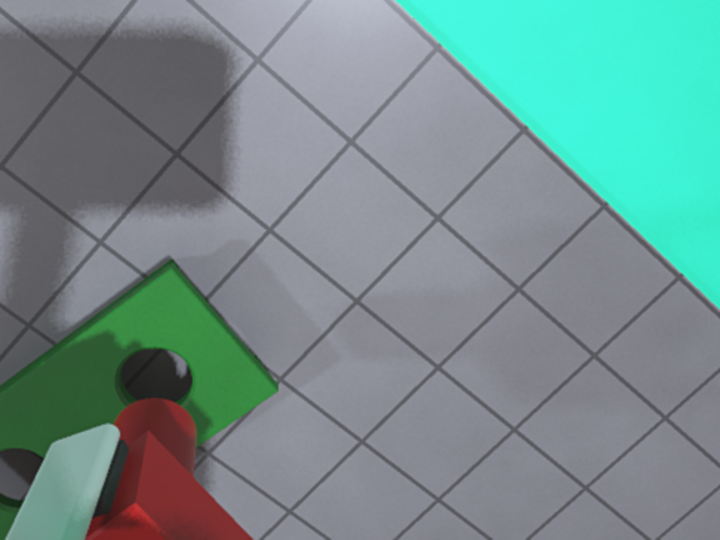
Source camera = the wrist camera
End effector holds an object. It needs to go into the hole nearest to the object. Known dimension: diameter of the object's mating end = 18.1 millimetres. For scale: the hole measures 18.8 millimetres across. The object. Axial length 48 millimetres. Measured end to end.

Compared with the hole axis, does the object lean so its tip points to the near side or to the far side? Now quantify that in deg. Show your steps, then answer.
If it were straight, the object would be seen about 36° from end-on
It's seen about 34° from end-on
Its tail end leans 36 - 34 = 2° to the near side, so its tip points to the far side
So: far side, 2 degrees
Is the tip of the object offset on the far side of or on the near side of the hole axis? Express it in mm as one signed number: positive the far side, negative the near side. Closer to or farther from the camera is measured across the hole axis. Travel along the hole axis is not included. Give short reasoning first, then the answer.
Tip at (154, 435), hole at (155, 382)
Gap along the axis ≈ 28.6 mm
Pushed straight in, it lands at (169, 366)
Its miss has a component of 18.6 px to the near side
Scale that way ≈ 3.49 px/mm
Offset = 18.6 / 3.49 = 5.3 mm
So: -5.3
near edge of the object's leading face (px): (162, 398)
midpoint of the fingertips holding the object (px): (139, 538)
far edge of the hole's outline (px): (148, 414)
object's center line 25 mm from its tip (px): (140, 517)
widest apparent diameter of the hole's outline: 74 px
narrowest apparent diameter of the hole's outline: 65 px
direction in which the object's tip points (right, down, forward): [-0.07, -0.25, 0.96]
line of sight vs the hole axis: 32 degrees
